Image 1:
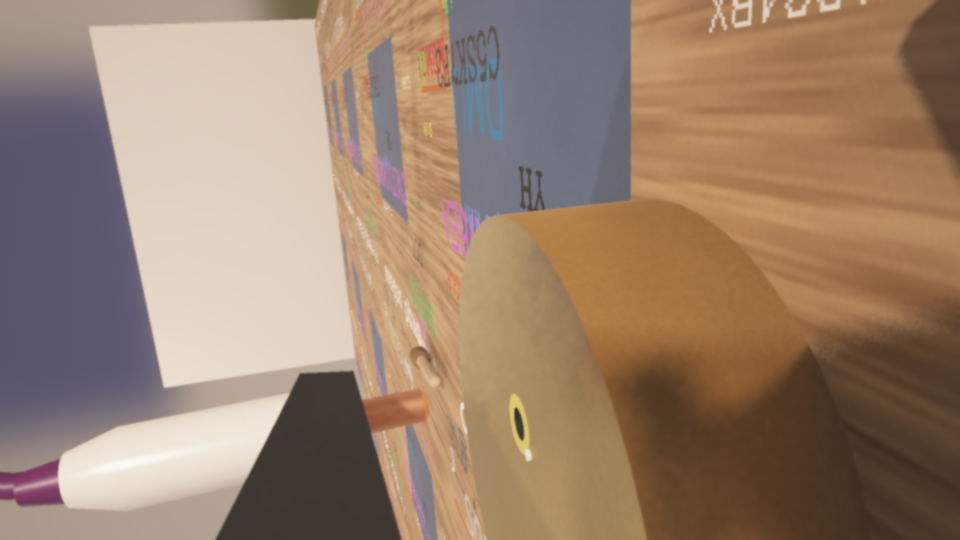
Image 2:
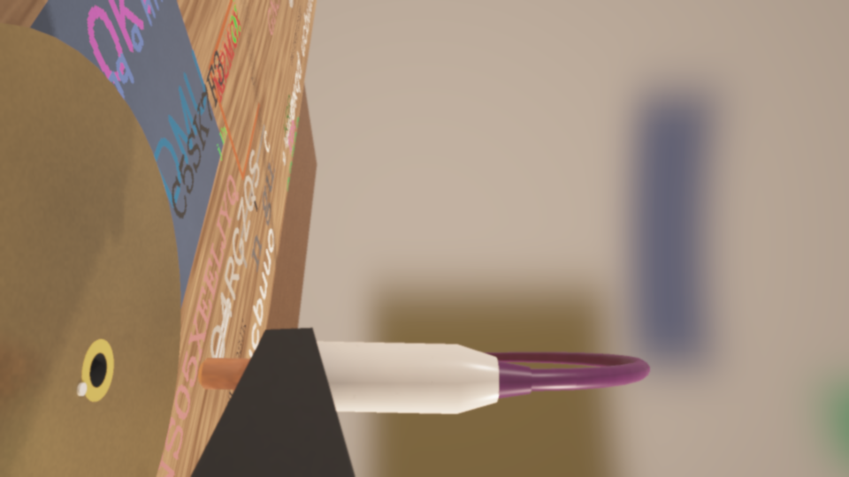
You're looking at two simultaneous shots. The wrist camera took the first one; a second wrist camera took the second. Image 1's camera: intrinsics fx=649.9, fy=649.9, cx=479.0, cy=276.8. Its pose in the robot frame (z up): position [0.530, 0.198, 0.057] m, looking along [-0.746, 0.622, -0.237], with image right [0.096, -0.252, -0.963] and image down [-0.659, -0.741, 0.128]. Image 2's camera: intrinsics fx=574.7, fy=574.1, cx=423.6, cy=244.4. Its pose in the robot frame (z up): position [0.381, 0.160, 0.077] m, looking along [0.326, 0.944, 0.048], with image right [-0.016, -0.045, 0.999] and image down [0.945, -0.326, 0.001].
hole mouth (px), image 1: [519, 424]
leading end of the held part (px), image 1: [426, 403]
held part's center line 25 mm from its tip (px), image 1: [268, 437]
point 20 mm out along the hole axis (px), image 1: [402, 446]
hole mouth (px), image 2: [98, 370]
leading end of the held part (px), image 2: [202, 373]
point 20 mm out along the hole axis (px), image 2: [220, 368]
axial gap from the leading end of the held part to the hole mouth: 15 mm
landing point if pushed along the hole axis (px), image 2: [115, 374]
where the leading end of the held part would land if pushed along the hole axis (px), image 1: [514, 388]

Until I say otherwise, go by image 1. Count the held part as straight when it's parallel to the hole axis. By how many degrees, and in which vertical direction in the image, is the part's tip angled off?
2° up

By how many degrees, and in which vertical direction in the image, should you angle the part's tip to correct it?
2° down

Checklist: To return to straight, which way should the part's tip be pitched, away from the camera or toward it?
The tip should be pitched 2° toward the camera.

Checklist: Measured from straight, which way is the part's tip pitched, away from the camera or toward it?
The tip is pitched 2° away from the camera.

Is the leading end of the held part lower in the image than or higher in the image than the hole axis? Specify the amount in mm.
higher, 6 mm
